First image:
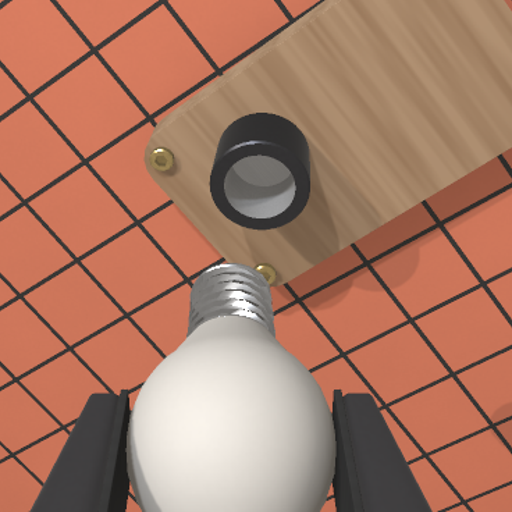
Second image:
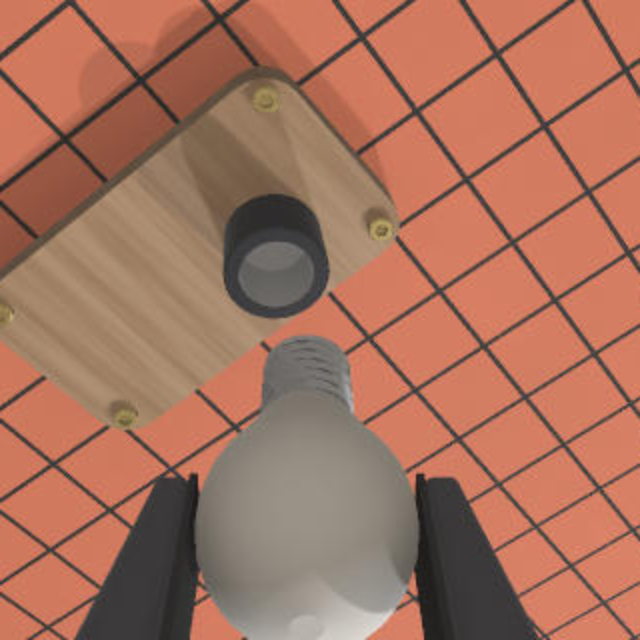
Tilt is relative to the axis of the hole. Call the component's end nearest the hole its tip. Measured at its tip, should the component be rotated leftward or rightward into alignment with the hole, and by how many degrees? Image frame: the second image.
Leftward, 5°
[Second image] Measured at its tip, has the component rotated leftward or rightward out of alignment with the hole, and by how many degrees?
Rightward, 5°
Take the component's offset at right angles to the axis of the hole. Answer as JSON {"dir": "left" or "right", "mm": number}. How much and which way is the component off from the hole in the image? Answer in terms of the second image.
{"dir": "right", "mm": 3.2}
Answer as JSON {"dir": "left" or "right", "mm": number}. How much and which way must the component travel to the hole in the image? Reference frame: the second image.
{"dir": "left", "mm": 3.2}
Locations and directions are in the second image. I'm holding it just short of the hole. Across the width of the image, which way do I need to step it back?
To the left.
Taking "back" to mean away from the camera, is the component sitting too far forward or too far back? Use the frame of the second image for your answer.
too far forward
